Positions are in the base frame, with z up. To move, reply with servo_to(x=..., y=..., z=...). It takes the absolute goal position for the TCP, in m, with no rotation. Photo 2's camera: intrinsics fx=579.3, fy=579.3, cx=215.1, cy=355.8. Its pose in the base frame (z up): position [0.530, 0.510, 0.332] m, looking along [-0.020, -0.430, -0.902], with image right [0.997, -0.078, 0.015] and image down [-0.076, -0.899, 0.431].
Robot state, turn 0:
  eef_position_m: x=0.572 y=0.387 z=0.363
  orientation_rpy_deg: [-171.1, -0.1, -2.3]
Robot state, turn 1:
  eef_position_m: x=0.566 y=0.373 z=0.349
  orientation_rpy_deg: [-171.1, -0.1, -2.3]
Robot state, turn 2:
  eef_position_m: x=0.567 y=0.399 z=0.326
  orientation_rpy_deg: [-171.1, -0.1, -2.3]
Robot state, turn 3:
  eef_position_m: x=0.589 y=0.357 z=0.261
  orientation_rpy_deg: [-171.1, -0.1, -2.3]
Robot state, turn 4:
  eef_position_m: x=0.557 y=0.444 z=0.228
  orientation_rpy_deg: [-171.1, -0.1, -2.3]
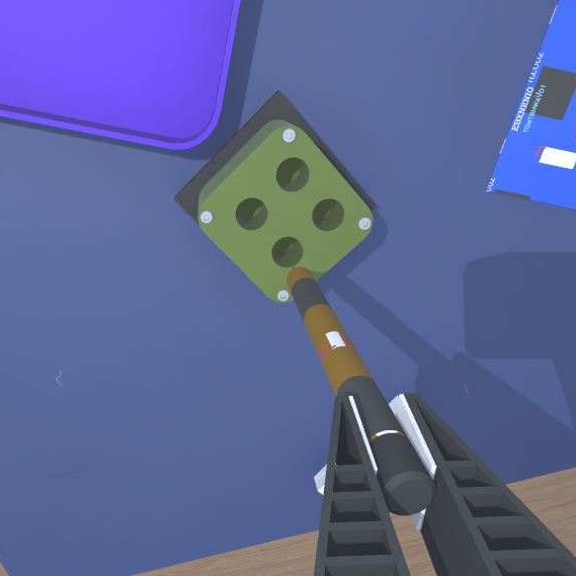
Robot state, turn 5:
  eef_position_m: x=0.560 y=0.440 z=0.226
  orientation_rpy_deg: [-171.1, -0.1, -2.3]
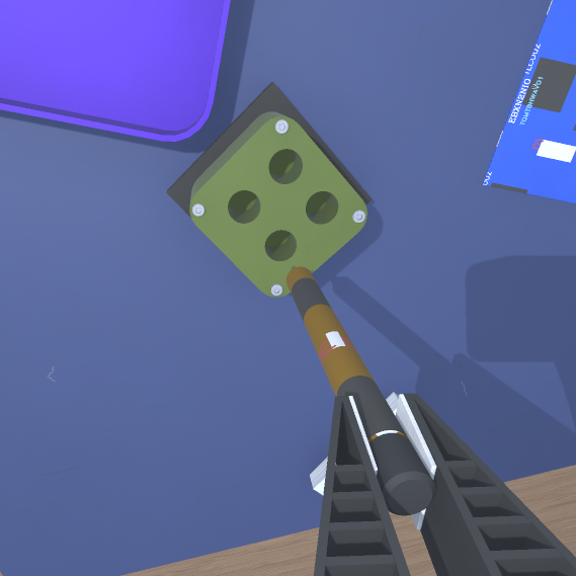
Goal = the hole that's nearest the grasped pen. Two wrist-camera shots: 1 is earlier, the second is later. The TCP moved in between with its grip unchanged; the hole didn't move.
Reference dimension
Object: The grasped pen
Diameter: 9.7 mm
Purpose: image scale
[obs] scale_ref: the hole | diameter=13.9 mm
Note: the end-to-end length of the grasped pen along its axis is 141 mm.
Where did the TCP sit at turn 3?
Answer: x=0.589 y=0.357 z=0.261

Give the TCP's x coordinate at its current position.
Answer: 0.560 m

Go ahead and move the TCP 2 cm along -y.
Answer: servo_to(x=0.560, y=0.420, z=0.226)
